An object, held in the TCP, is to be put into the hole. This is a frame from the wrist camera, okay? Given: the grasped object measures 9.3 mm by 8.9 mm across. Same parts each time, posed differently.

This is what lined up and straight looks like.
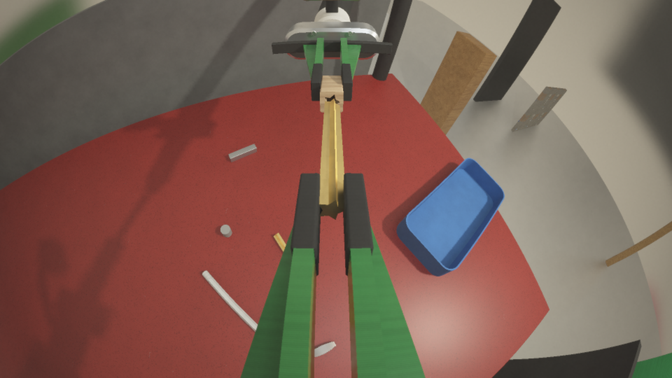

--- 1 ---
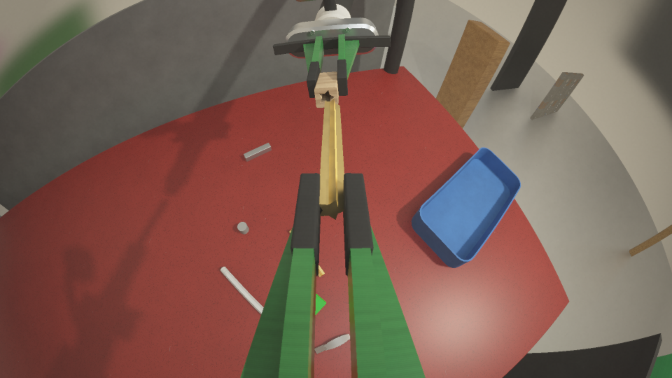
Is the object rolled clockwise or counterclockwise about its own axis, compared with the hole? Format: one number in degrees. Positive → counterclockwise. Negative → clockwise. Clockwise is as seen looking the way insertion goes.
-5
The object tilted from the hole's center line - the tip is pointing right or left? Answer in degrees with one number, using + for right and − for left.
-2
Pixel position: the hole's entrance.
[326, 97]
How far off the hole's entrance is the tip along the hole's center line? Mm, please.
12.7 mm

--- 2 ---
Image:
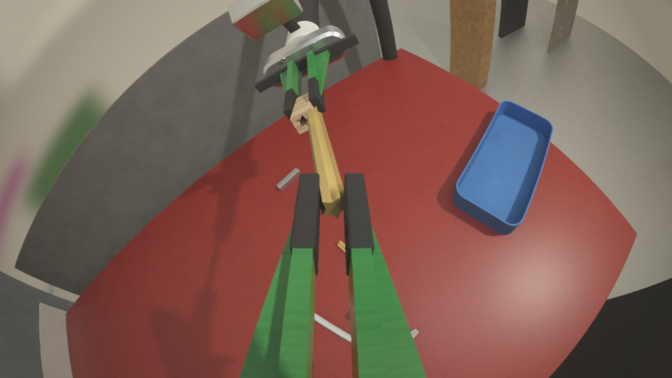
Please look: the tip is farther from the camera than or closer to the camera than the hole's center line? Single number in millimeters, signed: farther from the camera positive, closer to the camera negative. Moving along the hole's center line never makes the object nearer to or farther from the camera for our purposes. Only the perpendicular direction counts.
-13.2
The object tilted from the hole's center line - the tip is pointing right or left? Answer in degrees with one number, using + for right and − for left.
-7
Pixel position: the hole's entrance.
[303, 122]
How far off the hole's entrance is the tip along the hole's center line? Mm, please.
11.7 mm

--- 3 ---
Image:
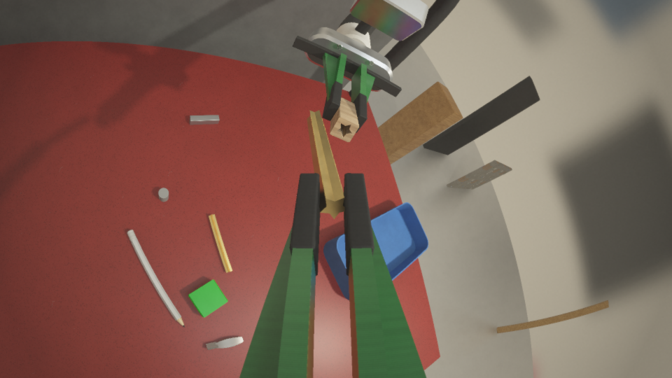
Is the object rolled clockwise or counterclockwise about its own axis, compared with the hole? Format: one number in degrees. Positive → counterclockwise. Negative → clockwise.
7
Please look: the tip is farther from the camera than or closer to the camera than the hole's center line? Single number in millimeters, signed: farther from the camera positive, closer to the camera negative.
-9.9
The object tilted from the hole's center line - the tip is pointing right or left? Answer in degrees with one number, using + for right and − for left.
-8
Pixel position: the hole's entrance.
[344, 130]
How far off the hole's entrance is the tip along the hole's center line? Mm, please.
1.2 mm
